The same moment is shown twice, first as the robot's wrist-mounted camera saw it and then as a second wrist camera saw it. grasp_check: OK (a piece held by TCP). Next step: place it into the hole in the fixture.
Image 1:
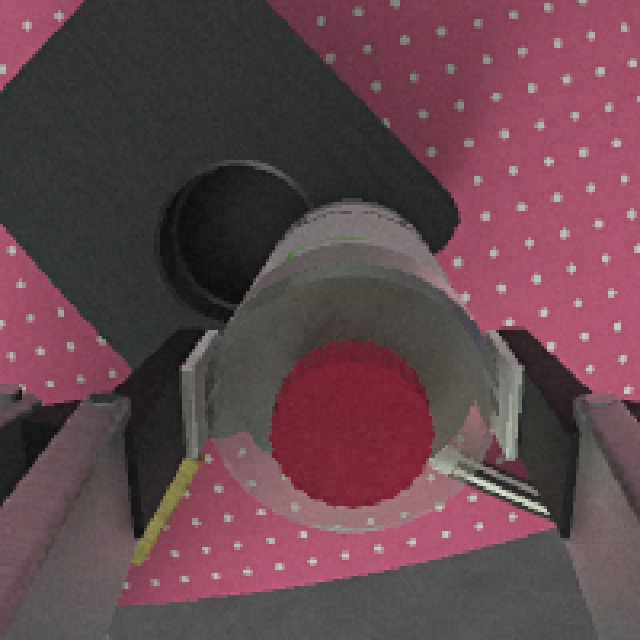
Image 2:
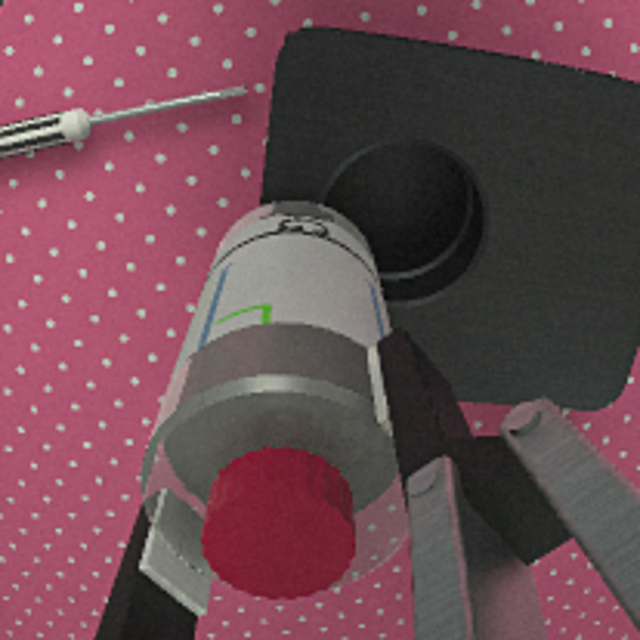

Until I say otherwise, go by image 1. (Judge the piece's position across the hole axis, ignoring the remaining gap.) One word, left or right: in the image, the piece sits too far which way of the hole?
right

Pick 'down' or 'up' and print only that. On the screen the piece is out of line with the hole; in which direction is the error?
down
